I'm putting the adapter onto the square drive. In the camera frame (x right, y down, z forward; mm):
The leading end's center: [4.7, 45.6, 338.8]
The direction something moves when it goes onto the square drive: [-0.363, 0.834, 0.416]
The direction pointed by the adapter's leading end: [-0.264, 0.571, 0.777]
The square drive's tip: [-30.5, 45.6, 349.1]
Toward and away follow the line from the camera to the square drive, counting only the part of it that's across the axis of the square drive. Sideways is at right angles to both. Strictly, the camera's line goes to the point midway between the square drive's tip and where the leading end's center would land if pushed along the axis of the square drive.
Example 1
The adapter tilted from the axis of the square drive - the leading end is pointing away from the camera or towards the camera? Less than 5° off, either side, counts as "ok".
Away
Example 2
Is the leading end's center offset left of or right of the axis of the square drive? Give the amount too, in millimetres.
32.3 mm right
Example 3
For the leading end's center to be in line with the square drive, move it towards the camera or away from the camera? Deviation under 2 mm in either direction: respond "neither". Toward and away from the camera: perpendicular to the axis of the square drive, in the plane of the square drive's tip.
Away
